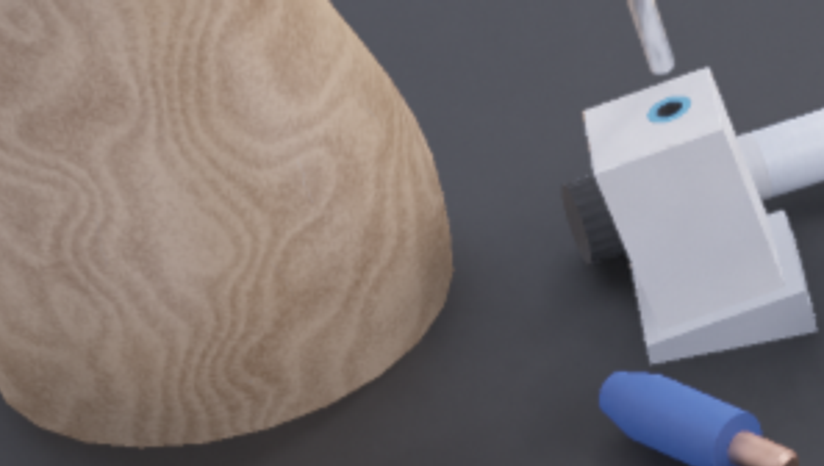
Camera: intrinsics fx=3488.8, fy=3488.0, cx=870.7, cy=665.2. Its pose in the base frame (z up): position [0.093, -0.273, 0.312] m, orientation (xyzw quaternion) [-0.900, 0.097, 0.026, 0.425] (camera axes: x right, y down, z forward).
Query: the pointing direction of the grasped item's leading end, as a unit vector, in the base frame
[0.12, 0.06, -0.99]

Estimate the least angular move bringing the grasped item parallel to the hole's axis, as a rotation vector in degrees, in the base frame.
[-3, -3, -1]

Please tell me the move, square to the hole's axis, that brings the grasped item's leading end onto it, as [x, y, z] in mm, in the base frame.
[-0.7, -10.0, -0.1]

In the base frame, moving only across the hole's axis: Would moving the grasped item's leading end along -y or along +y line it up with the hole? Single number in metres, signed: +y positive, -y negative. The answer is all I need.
-0.010

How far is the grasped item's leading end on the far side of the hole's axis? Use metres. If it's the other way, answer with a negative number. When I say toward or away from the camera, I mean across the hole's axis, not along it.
0.010

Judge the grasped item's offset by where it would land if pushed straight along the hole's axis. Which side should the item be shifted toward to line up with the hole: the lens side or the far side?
the lens side

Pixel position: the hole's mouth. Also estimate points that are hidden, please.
x=669, y=109

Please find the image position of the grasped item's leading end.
x=663, y=68

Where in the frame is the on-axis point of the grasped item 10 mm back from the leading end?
x=645, y=16

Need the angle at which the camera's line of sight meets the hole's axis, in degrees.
60.3

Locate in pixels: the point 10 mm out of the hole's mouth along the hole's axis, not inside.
x=647, y=56

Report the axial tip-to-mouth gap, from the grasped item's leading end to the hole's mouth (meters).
0.001

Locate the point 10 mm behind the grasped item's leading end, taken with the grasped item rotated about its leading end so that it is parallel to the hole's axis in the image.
x=642, y=15

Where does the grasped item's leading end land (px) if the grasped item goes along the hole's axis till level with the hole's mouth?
x=666, y=76
